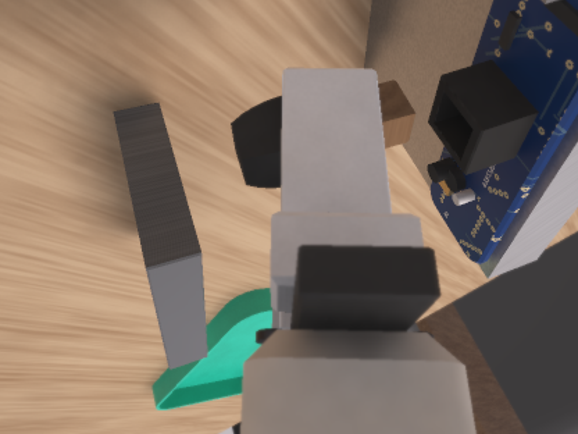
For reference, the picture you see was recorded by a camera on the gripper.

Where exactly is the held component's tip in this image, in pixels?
[402, 110]
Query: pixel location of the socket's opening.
[452, 126]
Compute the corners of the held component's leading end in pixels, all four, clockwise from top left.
[396, 80], [415, 113], [408, 140], [390, 108]
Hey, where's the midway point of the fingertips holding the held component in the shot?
[324, 106]
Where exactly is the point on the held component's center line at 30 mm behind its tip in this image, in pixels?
[275, 144]
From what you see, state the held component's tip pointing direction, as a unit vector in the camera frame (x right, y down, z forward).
[0.96, -0.24, 0.15]
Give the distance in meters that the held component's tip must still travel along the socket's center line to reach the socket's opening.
0.0107 m
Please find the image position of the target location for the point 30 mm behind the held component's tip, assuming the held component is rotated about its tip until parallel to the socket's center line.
[278, 150]
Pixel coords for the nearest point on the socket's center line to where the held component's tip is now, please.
[410, 139]
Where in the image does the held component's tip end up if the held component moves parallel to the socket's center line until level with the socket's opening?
[444, 97]
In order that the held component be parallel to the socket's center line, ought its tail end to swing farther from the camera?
no
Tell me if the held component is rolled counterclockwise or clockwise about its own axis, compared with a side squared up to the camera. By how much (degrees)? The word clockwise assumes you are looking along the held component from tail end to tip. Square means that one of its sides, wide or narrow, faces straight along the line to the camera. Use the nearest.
counterclockwise, 35°
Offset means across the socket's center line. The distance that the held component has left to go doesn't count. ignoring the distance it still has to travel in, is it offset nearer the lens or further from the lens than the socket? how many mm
nearer the lens, 1.2 mm
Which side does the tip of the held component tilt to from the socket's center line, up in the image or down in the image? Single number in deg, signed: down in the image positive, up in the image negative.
3
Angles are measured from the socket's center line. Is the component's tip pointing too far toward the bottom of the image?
Yes
